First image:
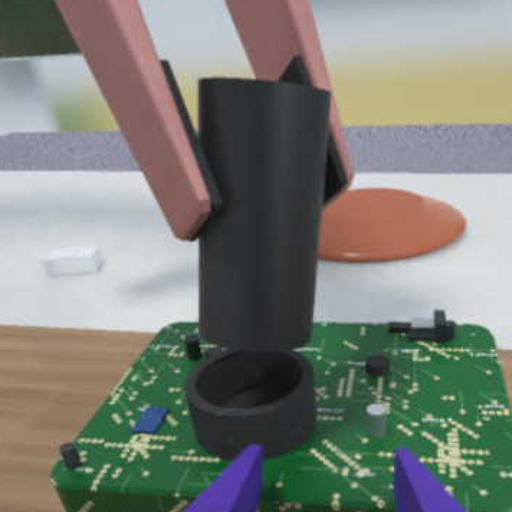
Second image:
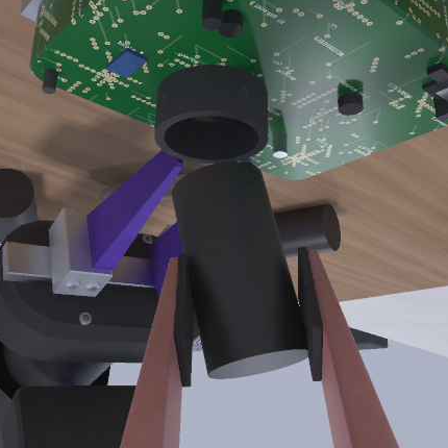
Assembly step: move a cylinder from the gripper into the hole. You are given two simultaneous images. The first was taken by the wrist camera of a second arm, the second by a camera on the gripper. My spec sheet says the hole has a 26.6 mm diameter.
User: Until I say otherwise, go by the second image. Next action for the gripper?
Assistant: Swing the cylinder's tail end 13 degrees left and 5 degrees away from the camera, pivoting on its tip. Shift the cylinder 2 mm left and 3 mm toward the camera. Then guide it straight in.
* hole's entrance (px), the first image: [249, 376]
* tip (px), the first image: [255, 333]
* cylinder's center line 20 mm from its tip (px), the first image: [259, 244]
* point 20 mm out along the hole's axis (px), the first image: [237, 302]
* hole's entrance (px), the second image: [211, 139]
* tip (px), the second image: [217, 186]
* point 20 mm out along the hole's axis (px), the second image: [209, 206]
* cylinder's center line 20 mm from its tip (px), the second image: [233, 252]
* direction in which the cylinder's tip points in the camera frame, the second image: [-0.19, -0.88, 0.42]
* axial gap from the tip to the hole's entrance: 13 mm
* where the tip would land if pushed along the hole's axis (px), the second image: [218, 145]
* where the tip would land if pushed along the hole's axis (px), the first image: [262, 379]
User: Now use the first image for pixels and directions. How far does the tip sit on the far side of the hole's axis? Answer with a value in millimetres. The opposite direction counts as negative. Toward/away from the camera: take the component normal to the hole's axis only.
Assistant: -2
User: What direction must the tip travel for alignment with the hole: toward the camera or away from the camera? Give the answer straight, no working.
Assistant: away
